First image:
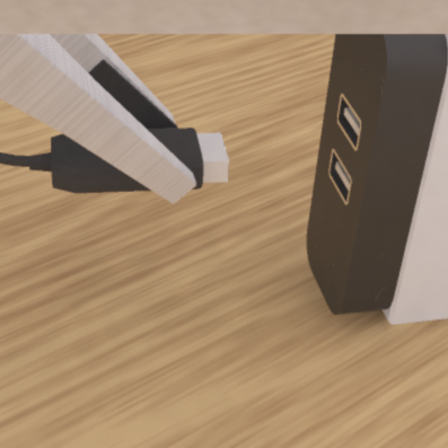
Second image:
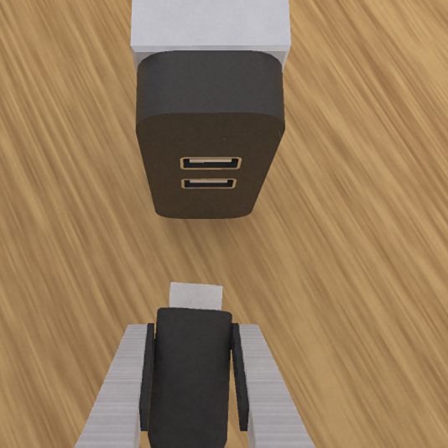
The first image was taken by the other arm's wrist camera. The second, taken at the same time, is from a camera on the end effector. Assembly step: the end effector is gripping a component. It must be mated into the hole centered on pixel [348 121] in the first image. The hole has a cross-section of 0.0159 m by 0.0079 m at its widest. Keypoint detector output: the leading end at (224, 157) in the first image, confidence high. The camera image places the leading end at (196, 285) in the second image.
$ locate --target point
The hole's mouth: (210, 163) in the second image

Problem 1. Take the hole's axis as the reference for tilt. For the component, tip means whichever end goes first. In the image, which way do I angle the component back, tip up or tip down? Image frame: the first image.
Tip up
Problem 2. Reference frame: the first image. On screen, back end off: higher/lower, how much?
Higher, 2°
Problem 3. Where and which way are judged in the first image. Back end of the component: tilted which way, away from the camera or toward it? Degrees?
Away from the camera, 3°
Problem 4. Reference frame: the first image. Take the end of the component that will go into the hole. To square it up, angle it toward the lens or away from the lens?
Away from the lens
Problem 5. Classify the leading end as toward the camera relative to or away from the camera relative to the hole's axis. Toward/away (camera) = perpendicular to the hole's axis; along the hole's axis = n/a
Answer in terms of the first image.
away
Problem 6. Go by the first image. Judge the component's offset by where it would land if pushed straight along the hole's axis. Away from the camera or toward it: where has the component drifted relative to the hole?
Away from it
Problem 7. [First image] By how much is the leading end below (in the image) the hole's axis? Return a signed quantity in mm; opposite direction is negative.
7.6
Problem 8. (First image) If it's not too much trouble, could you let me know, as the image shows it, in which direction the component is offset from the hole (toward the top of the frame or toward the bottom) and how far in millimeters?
Toward the bottom of the frame, 7.6 mm
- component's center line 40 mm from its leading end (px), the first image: (80, 161)
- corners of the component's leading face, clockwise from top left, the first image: (221, 132), (229, 160), (227, 182), (219, 153)
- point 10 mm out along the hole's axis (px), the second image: (210, 196)
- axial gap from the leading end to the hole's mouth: 33.8 mm
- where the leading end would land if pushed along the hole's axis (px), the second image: (195, 176)
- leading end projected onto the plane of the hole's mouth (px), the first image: (338, 149)
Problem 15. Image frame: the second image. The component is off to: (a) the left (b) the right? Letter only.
a
